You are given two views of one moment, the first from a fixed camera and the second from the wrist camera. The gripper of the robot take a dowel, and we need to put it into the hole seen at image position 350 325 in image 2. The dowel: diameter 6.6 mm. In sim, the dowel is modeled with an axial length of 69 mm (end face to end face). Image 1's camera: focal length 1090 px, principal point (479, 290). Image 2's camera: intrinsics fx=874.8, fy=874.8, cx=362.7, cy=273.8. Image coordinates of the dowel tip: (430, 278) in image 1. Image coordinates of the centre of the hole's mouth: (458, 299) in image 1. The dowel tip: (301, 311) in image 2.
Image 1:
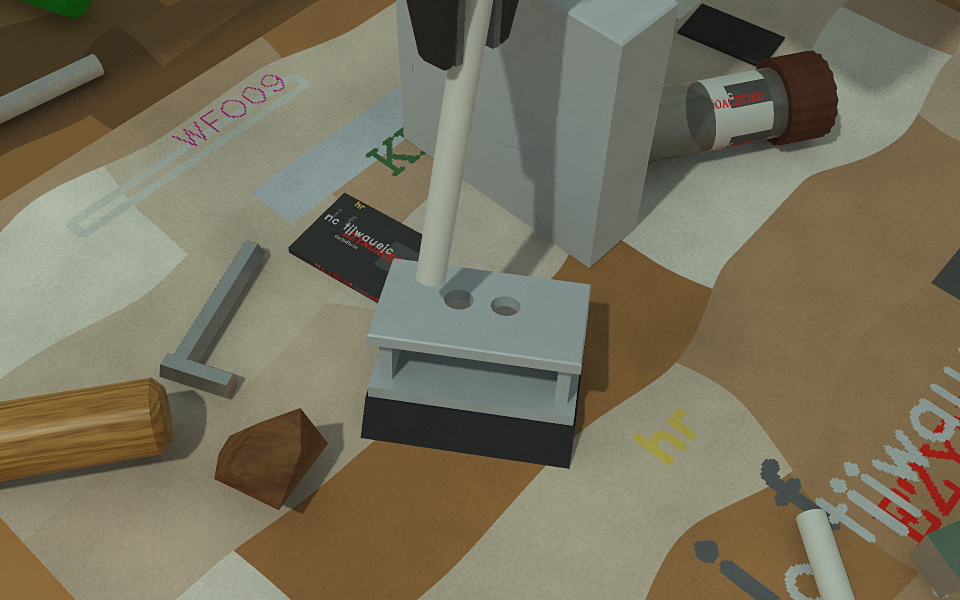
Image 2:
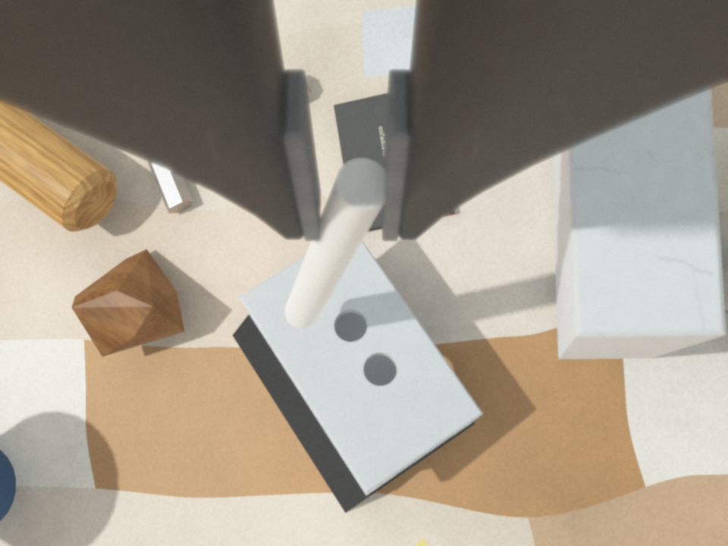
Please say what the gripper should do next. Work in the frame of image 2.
Tilt the dowel's tail end 10 degrees to the left, pivoting on its tip. Shift the dowel 9 mm to the right. Then guide it straight in.
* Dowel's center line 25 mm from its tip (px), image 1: (446, 178)
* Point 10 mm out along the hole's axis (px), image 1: (460, 266)
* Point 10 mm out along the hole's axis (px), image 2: (350, 315)
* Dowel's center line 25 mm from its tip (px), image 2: (317, 278)
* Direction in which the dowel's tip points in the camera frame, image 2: [-0.17, 0.26, 0.95]
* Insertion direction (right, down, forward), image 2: [0.00, 0.26, 0.97]
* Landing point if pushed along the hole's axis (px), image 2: (305, 324)
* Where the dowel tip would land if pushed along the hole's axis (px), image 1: (429, 317)
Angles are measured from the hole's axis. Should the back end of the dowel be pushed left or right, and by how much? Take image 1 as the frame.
Left, 6°
